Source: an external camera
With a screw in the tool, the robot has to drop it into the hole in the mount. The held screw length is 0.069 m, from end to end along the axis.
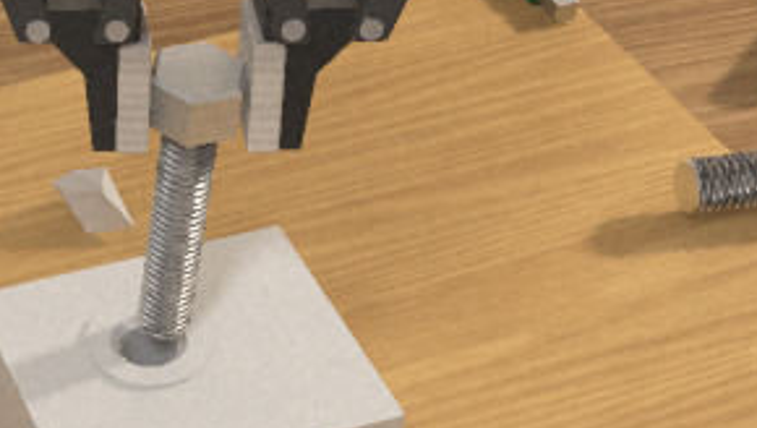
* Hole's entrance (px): (148, 340)
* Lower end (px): (163, 321)
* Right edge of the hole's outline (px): (178, 342)
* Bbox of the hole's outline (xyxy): [119, 320, 178, 360]
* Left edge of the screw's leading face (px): (137, 318)
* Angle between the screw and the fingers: 12°
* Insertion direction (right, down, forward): [-0.01, 0.73, 0.68]
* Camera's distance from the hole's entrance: 45.2 cm
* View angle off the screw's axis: 47°
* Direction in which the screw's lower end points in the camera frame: [-0.06, 0.73, 0.68]
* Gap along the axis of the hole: 2.4 mm
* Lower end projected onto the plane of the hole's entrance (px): (162, 329)
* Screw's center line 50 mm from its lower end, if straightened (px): (175, 143)
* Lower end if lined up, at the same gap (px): (149, 332)
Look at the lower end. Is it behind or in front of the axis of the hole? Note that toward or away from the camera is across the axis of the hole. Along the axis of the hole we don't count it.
Behind
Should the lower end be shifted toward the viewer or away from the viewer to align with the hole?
Toward
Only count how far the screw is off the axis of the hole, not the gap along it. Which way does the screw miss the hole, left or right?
right
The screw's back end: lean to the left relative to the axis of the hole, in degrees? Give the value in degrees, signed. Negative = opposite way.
-3
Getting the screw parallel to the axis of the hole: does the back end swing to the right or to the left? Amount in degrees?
Left, 3°
